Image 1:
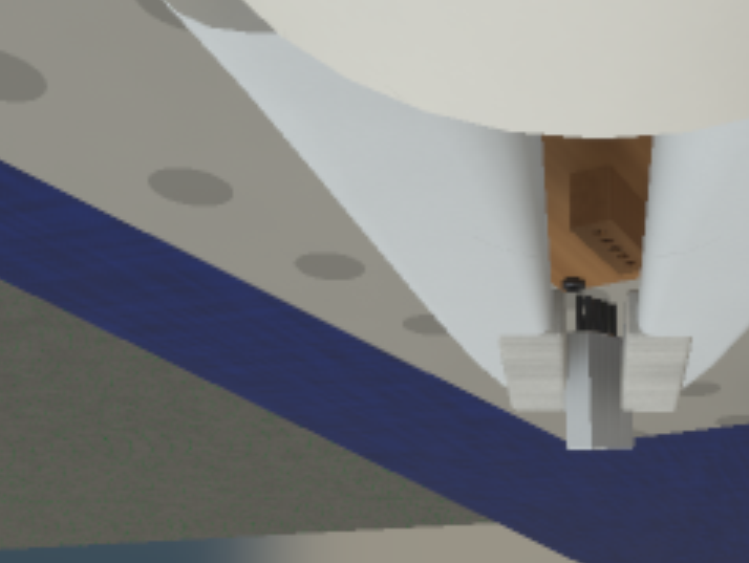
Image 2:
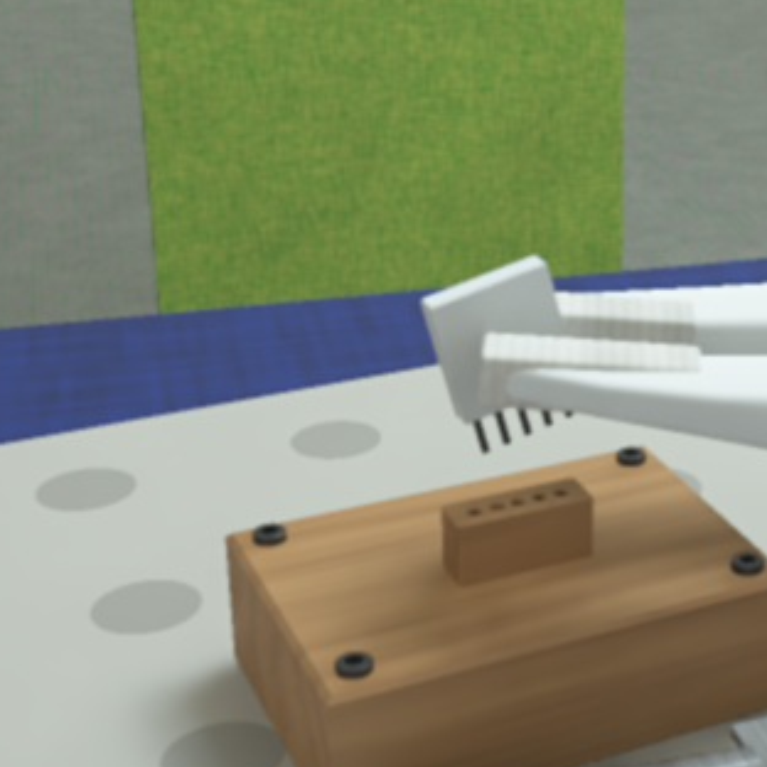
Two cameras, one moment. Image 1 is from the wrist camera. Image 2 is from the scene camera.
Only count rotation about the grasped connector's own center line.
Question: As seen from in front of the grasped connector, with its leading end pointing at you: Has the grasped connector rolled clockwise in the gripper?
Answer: Yes
